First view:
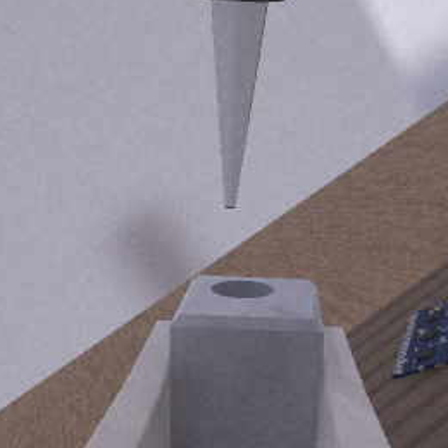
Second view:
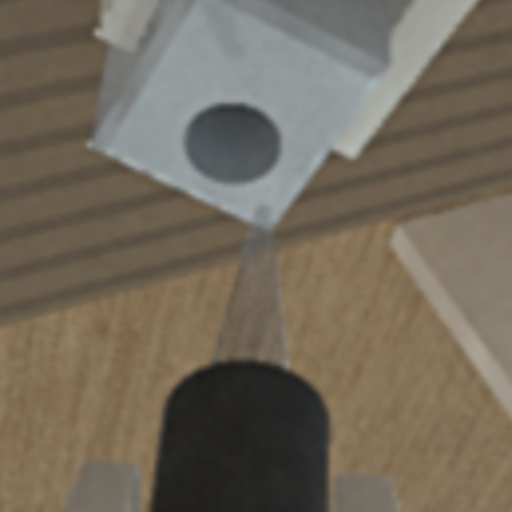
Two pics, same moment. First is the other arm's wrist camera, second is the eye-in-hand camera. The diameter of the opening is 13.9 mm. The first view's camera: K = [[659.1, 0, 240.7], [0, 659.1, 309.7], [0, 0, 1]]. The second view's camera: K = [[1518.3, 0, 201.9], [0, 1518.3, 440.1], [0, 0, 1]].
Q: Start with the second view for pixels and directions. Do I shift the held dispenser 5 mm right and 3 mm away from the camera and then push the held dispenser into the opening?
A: No. That move goes the wrong way. Swing the held dispenser's back end 2° away from the camera, pivoting on its tip. Move the held dispenser 5 mm left and 3 mm away from the camera. Then push it straight in.
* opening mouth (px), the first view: (242, 288)
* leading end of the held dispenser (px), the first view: (229, 207)
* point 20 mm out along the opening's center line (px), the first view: (245, 198)
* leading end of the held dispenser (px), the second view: (263, 211)
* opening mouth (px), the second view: (232, 144)
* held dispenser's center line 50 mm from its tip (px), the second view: (240, 486)
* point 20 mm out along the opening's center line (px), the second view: (224, 234)
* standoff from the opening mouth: 19 mm
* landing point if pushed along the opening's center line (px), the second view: (268, 127)
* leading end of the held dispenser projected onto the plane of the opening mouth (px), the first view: (227, 294)

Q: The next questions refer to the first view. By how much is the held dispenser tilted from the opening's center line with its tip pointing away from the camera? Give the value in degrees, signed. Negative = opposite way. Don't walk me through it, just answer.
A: 2

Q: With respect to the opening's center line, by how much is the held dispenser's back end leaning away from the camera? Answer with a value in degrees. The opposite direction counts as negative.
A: -2

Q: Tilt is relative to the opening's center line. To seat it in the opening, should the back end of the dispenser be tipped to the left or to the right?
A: left

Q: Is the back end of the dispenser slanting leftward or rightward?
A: It slants rightward.
